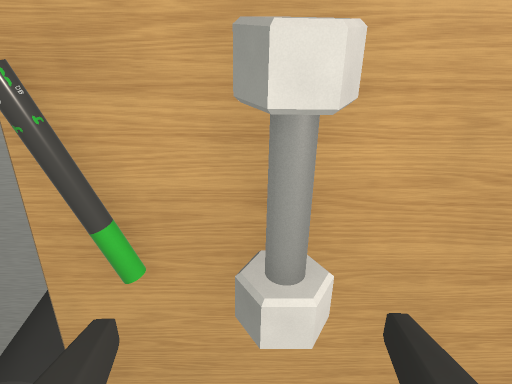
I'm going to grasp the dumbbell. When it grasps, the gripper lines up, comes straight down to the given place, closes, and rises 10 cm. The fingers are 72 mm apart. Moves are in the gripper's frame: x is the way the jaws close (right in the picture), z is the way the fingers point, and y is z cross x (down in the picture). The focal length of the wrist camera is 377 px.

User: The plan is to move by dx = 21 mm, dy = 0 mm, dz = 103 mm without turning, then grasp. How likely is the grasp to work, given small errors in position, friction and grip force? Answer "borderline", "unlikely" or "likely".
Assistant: borderline

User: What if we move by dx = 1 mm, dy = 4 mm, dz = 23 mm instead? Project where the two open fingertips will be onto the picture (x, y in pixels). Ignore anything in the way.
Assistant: (146, 284) and (364, 281)

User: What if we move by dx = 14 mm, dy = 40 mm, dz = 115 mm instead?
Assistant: (212, 231) and (333, 230)

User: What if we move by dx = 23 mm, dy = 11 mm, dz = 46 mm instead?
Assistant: (217, 260) and (398, 257)
